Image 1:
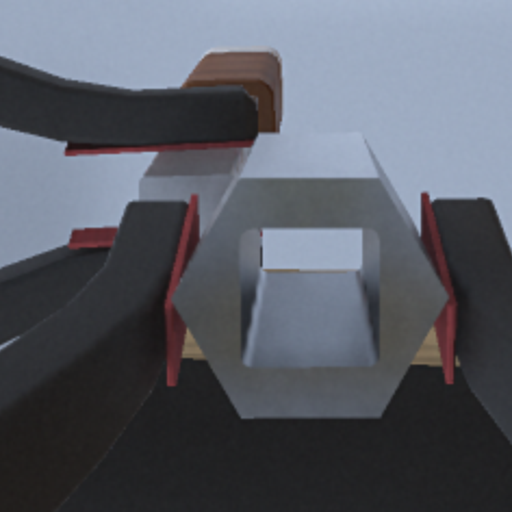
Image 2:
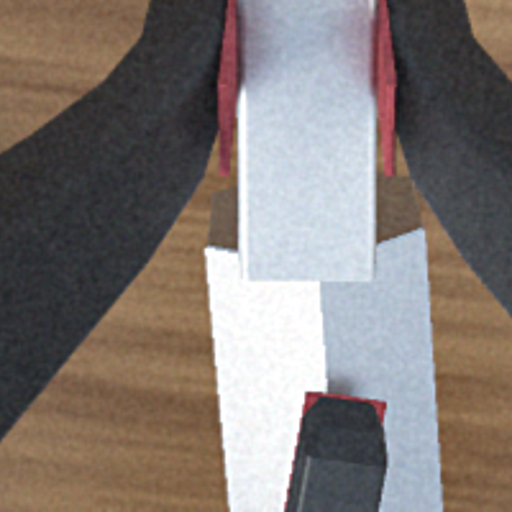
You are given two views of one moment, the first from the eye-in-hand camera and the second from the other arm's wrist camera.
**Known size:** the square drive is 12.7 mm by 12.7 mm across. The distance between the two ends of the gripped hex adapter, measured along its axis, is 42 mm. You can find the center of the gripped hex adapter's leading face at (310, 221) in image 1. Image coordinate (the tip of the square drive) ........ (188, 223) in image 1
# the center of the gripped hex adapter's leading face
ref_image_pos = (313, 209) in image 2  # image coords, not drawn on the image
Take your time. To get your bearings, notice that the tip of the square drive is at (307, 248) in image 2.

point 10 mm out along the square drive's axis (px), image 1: (180, 243)
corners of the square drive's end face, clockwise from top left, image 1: (138, 177), (235, 174), (238, 269), (142, 272)
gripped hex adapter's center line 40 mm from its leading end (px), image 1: (309, 293)
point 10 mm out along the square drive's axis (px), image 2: (307, 344)
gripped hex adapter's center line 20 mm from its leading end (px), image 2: (327, 379)
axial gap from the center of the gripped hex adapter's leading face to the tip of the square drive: 0.35 cm
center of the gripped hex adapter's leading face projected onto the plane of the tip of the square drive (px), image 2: (313, 179)
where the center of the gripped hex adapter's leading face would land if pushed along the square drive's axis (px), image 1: (310, 214)
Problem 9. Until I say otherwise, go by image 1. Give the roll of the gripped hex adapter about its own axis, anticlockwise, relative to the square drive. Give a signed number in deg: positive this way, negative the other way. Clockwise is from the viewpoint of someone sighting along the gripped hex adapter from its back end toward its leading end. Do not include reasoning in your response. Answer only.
-1
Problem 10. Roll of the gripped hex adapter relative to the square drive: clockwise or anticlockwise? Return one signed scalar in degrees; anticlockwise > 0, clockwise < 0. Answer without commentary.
-1
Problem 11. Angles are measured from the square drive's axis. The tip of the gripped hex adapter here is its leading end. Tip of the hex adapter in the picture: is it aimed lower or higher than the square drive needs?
lower
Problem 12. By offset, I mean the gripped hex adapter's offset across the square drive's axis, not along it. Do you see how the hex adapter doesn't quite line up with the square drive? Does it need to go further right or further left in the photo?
It needs to go further left.
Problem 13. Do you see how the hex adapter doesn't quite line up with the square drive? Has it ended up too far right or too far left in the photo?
It's ended up too far right.
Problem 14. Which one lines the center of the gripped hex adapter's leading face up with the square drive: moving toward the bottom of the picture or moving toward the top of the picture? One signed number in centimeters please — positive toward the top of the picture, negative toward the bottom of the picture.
-0.11
